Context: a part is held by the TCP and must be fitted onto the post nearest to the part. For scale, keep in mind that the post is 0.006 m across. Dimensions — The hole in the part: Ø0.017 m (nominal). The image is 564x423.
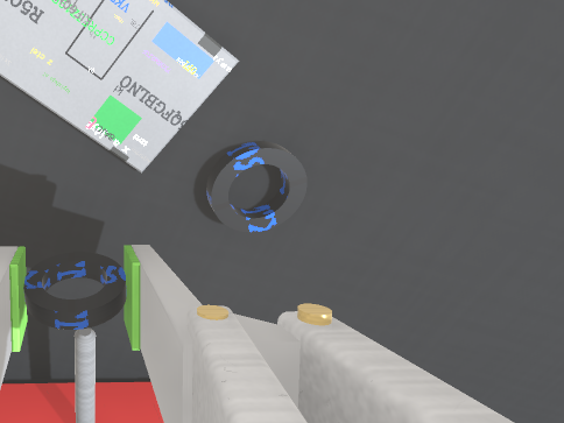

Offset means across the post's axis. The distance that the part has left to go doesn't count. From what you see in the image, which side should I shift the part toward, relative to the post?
The right
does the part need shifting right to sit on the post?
yes
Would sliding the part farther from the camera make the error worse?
No
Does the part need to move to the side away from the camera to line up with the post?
Yes
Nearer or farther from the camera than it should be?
nearer
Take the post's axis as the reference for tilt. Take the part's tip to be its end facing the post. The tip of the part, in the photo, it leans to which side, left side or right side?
right
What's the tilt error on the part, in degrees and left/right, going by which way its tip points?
4° right
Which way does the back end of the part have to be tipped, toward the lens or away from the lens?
Toward the lens
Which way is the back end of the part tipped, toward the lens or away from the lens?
Away from the lens
